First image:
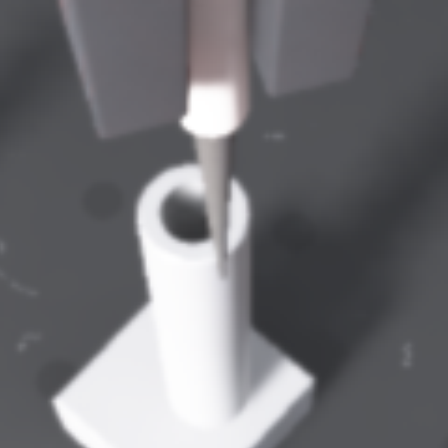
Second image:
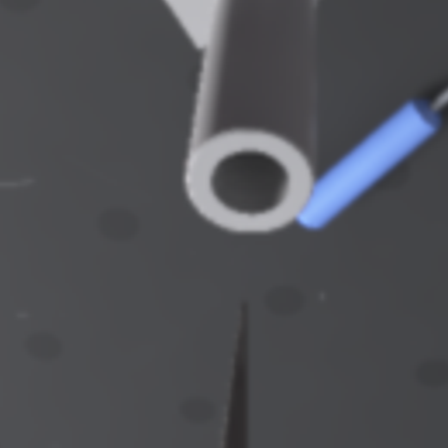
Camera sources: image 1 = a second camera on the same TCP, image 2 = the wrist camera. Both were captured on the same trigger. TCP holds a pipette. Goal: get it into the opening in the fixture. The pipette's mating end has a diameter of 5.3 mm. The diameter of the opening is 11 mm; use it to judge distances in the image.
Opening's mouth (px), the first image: x=193, y=212
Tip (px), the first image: x=222, y=276
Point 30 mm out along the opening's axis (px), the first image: x=185, y=115
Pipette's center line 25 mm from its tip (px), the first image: x=218, y=198
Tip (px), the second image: x=245, y=304
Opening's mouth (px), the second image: x=250, y=182
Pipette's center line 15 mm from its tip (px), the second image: x=239, y=377
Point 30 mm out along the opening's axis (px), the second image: x=239, y=324
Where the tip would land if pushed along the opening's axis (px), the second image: x=247, y=268
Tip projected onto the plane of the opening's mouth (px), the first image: x=223, y=297
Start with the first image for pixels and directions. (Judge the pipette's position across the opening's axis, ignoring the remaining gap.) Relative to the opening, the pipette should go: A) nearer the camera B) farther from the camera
B
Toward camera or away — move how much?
14.8 mm away from the camera.
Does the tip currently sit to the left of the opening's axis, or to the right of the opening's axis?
Right
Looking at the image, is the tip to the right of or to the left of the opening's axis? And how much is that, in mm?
3.6 mm right
